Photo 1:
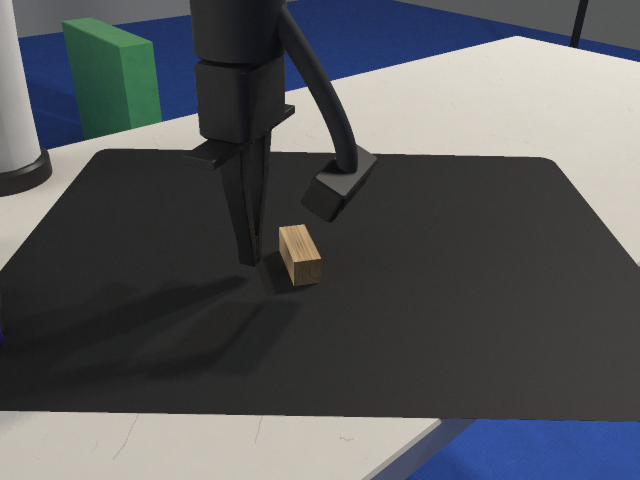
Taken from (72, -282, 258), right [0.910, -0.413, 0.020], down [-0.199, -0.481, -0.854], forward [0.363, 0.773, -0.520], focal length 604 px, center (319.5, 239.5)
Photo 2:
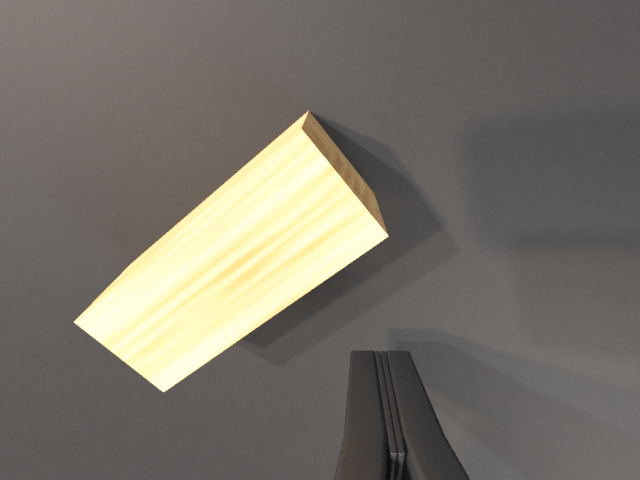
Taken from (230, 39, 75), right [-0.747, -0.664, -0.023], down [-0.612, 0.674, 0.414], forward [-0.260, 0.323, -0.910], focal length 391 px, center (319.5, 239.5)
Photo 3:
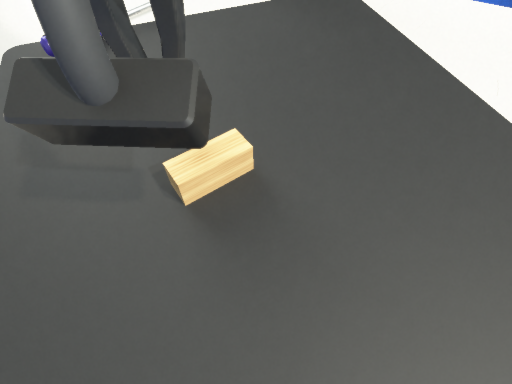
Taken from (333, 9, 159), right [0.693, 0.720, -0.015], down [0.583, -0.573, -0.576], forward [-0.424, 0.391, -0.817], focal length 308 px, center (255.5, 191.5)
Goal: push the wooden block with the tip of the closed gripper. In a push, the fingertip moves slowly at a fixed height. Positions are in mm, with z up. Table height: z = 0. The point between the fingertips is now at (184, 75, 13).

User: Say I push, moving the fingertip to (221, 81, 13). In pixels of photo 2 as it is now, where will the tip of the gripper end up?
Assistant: (211, 287)

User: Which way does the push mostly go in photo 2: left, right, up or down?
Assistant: left

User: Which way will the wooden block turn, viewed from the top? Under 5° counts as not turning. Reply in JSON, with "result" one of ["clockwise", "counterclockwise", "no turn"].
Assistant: {"result": "clockwise"}

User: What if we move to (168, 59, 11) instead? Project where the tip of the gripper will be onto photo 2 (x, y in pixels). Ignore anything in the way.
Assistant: (487, 364)

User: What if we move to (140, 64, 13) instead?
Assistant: (551, 447)

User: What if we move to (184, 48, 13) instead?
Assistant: (484, 291)

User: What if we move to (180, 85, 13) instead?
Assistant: (358, 410)

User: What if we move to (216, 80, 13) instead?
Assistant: (238, 301)
